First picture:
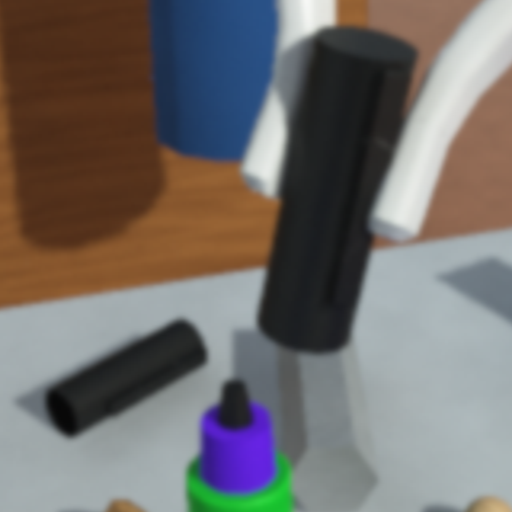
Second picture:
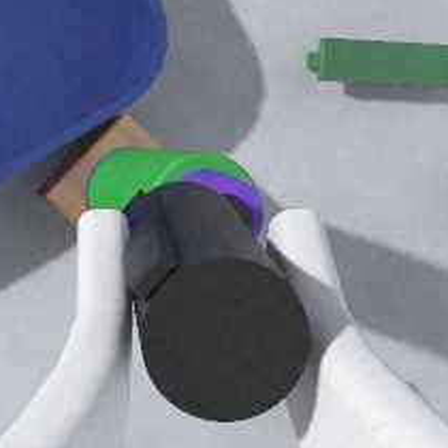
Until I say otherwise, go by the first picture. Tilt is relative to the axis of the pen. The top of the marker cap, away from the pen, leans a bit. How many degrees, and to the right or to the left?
12° to the right

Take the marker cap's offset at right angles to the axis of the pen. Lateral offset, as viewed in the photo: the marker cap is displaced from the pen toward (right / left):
Right

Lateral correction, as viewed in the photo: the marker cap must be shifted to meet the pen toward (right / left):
Left

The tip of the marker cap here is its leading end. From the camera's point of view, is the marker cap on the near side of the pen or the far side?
The near side.
